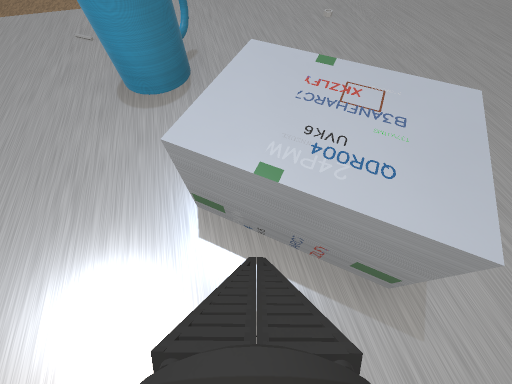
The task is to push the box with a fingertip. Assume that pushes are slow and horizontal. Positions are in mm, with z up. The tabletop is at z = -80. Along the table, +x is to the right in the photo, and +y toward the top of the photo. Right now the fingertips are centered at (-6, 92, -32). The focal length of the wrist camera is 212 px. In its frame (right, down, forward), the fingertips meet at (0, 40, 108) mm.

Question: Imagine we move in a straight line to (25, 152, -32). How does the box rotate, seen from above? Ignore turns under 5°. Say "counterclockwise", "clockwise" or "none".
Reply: none

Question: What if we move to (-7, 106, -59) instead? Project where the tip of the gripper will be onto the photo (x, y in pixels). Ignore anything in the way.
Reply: (255, 257)

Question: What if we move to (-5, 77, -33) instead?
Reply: (258, 304)
